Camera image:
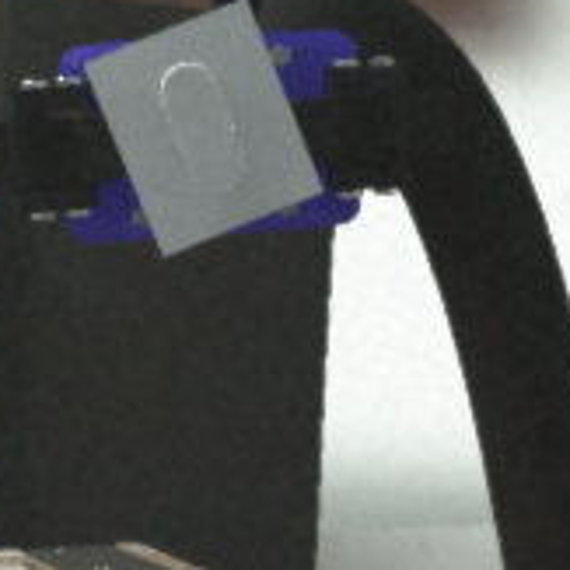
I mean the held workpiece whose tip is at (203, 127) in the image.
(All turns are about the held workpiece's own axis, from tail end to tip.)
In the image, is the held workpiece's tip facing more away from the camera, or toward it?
Toward
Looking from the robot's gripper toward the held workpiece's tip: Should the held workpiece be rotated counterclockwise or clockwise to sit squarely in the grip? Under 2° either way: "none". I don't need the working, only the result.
Counterclockwise
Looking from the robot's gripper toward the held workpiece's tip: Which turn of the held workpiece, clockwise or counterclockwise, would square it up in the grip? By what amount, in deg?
Counterclockwise, 19°
